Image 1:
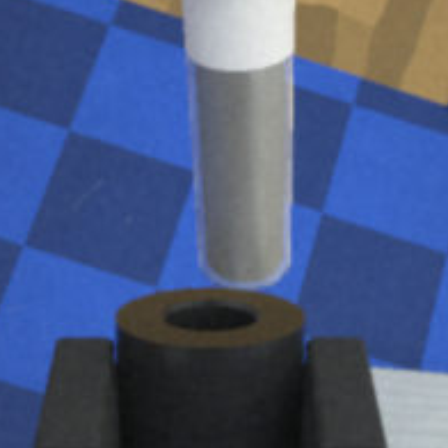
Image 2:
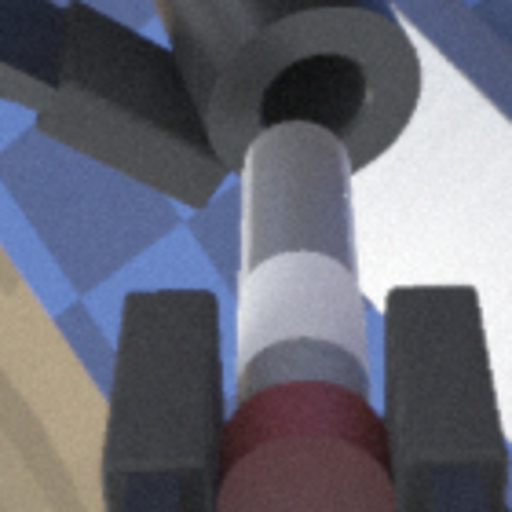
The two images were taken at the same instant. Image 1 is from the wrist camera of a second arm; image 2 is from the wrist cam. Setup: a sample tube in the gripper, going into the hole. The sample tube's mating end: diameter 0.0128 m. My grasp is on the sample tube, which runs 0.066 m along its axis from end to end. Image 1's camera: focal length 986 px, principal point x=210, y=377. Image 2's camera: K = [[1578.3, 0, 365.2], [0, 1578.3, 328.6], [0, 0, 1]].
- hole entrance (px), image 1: x=210, y=314
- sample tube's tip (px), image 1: x=244, y=266
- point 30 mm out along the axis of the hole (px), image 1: x=210, y=104
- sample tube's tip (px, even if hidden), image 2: x=297, y=166
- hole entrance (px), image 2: x=316, y=102
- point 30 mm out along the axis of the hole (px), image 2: x=397, y=263
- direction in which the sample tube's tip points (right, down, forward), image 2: [-0.05, -0.53, 0.85]
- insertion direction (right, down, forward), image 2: [-0.32, -0.69, 0.65]
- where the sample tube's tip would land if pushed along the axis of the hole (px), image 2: x=278, y=125
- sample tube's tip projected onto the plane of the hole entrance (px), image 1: x=243, y=320
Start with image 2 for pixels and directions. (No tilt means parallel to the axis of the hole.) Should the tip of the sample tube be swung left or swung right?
It should be swung left.
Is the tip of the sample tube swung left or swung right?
It's swung right.
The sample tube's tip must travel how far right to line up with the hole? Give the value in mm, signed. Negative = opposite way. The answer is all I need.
5.5
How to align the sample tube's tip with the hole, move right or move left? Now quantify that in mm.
right, 5.5 mm
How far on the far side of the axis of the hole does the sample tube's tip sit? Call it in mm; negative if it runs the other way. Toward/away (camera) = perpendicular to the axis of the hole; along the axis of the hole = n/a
0.5
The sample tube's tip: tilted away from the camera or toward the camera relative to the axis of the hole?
away
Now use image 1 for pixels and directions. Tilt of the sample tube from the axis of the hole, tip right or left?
right
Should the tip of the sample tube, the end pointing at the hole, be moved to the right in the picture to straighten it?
No
